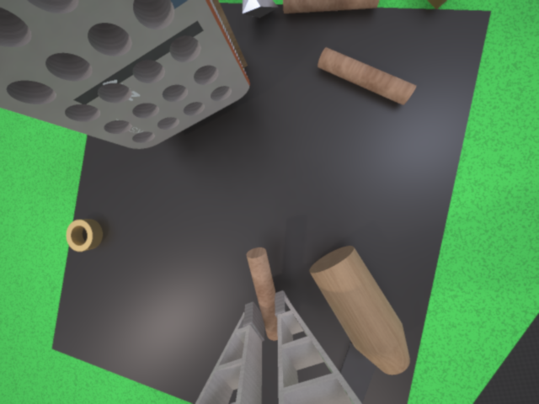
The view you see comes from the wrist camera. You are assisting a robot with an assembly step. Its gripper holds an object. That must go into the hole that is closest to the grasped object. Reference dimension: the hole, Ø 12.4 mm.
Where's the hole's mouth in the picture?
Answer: (194, 109)
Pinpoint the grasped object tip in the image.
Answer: (256, 252)
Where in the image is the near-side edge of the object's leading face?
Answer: (257, 257)
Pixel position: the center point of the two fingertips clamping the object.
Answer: (269, 306)
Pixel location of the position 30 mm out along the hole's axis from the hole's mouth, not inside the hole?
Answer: (214, 155)
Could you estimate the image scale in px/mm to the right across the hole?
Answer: 1.8
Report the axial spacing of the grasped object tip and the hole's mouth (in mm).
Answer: 89.1
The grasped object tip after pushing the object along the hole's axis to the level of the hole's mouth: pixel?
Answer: (196, 112)
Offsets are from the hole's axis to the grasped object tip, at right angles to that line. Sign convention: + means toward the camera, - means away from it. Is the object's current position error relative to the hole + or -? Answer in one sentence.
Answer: The error is -.
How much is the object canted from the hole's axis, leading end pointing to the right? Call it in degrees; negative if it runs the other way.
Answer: 8
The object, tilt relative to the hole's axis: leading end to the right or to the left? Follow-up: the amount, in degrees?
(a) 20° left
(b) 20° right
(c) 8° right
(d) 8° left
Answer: c
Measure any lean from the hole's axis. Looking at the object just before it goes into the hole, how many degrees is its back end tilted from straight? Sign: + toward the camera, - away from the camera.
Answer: -23°
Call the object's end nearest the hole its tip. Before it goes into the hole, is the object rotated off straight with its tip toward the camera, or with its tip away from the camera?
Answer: It's rotated with its tip toward the camera.
